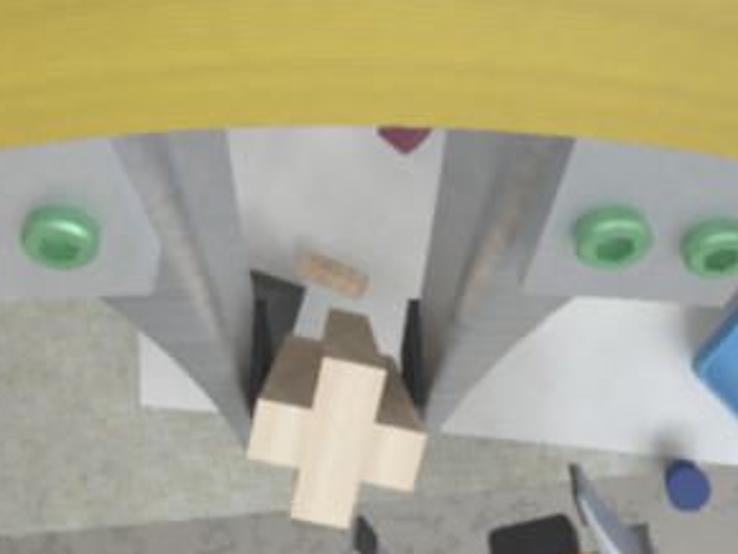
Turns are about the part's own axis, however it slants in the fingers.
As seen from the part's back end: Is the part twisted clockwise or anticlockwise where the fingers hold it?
Clockwise
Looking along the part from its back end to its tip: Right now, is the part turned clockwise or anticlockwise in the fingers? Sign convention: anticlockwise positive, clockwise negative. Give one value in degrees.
-12
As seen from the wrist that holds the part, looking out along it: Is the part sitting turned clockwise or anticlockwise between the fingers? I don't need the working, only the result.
Clockwise
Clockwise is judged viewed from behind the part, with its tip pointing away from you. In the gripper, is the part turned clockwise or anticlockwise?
Clockwise
